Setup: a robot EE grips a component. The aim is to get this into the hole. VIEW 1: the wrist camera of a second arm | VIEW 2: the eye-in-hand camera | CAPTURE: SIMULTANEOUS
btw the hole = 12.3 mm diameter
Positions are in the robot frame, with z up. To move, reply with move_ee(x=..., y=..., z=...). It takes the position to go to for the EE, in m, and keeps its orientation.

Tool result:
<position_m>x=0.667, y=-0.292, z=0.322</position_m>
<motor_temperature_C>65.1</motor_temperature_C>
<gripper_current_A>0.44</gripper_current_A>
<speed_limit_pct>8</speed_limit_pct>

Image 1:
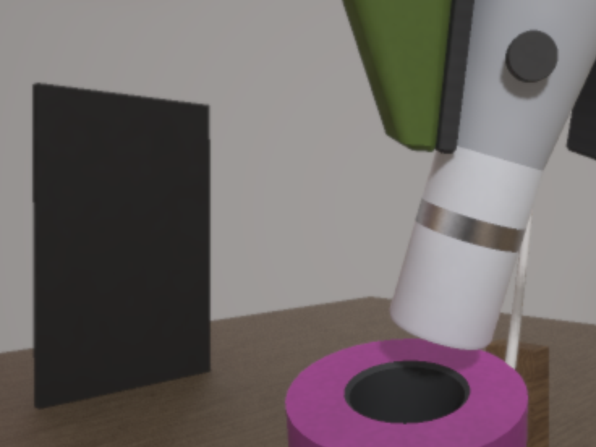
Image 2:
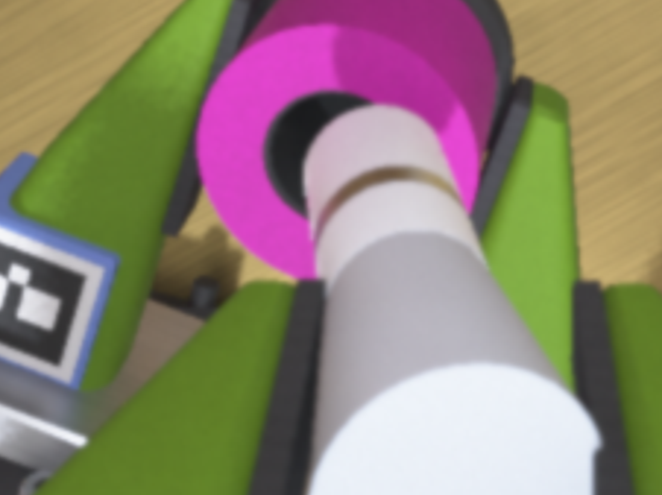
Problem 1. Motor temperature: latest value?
65.1 C
